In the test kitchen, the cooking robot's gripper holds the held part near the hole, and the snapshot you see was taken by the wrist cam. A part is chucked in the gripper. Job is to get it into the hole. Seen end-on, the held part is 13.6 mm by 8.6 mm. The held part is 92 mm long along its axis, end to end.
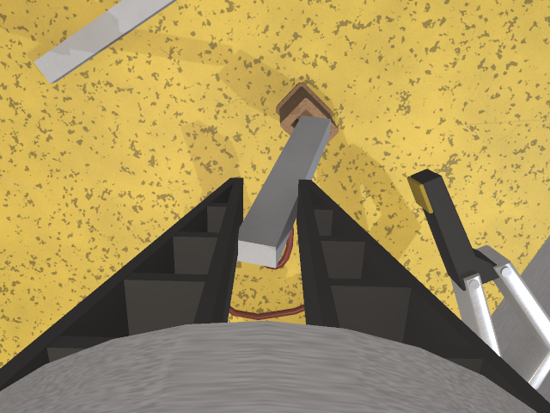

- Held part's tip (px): [315, 125]
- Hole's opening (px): [309, 127]
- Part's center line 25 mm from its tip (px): [303, 151]
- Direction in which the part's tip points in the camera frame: [0.27, -0.56, 0.78]
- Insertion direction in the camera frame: [0.00, -0.36, 0.93]
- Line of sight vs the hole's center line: 13°
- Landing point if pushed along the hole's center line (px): [313, 118]

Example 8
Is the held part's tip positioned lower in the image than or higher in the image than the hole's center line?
Higher

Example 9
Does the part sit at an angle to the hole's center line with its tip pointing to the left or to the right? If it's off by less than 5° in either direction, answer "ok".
Right

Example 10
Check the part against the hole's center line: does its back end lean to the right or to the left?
Left

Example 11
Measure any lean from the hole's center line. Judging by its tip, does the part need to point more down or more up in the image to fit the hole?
down

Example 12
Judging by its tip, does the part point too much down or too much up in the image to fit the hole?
up

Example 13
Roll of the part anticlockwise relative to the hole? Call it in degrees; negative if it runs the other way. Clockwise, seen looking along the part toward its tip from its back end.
42

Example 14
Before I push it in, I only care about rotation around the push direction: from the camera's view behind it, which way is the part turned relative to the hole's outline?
Counterclockwise
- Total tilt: 21°
